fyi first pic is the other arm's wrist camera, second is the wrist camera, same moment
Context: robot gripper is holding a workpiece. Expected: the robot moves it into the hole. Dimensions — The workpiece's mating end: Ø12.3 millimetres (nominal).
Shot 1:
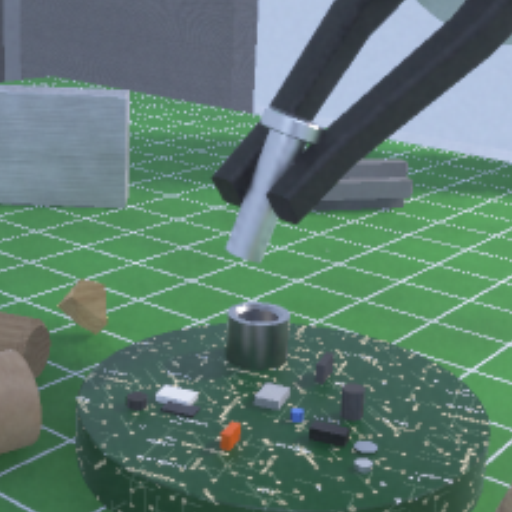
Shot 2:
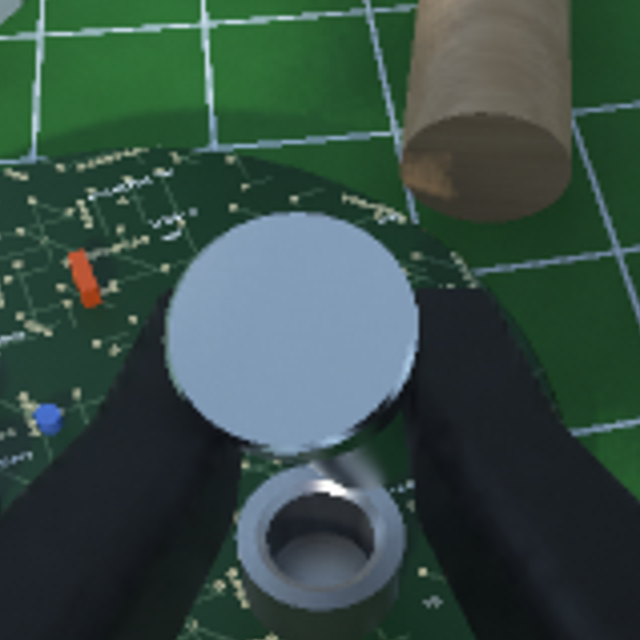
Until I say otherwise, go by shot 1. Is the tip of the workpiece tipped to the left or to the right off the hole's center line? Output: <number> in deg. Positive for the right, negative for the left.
-18
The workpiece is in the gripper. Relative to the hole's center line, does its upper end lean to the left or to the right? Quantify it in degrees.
18 degrees right
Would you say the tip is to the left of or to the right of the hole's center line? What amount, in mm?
5.9 mm left
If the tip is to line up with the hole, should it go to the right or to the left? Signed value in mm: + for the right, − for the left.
5.9
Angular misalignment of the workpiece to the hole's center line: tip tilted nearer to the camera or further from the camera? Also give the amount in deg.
6 degrees nearer
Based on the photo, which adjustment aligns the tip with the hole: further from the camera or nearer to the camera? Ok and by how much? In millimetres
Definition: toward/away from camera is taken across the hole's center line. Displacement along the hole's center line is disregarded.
0.3 mm nearer
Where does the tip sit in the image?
(243, 254)
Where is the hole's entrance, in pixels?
(258, 313)
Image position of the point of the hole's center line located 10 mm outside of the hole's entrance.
(260, 284)
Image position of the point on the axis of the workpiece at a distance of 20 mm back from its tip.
(265, 196)
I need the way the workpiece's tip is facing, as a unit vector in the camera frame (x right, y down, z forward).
[-0.35, 0.92, 0.19]
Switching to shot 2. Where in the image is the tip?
(361, 437)
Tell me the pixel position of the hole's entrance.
(320, 535)
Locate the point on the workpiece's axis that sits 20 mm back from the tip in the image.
(335, 399)
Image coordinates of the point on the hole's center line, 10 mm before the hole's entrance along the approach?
(320, 502)
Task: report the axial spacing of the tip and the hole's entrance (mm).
19.5
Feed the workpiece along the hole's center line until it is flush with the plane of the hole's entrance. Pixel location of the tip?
(357, 507)
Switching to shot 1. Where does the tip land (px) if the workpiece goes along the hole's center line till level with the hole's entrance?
(240, 312)
